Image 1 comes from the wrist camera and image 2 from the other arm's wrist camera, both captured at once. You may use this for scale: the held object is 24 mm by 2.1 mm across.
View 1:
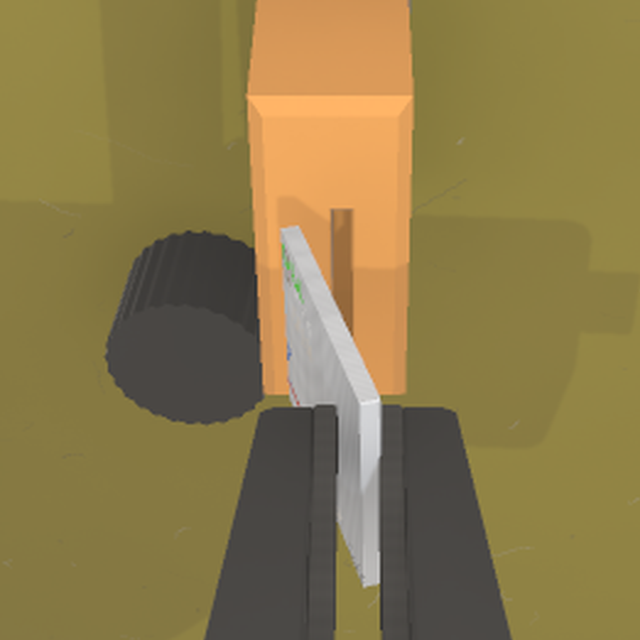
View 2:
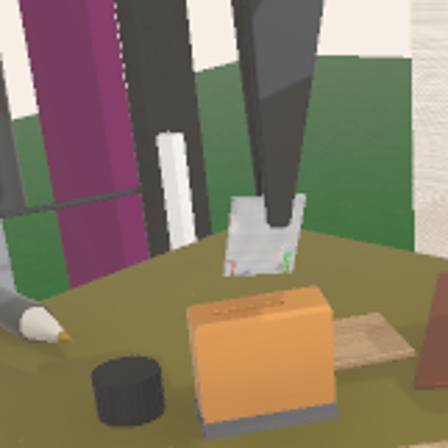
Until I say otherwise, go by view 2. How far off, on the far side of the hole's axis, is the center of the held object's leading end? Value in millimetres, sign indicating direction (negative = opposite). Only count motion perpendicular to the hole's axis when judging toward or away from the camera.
6.3
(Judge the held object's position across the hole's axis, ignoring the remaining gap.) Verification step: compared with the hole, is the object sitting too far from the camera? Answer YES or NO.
YES
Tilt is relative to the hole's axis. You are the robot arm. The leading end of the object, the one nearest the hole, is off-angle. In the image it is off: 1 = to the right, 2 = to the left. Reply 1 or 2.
2
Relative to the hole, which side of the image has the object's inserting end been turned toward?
Left
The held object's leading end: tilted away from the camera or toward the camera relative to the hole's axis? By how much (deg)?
Away, 15°
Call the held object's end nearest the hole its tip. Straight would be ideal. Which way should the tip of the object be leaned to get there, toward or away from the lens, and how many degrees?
Toward the lens, 15°
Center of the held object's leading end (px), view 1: (293, 313)
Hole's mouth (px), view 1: (342, 287)
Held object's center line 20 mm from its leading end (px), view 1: (339, 421)
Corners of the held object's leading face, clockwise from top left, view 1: (280, 227), (298, 224), (306, 393), (289, 396)
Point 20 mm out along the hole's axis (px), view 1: (340, 406)
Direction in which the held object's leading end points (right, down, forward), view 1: [-0.28, -0.48, 0.83]
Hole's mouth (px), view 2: (248, 308)
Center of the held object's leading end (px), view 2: (257, 272)
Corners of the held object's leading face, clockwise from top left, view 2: (223, 272), (290, 269), (292, 273), (224, 276)
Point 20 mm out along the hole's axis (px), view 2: (244, 255)
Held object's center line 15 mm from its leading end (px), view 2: (263, 238)
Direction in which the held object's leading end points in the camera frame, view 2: [-0.06, 0.69, 0.72]
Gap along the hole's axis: 10.3 mm
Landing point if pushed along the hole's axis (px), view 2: (259, 299)
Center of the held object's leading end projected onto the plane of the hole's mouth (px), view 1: (296, 255)
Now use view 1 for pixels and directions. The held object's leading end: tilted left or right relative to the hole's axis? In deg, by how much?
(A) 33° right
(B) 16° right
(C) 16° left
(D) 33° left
C
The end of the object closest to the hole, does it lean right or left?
It leans left.
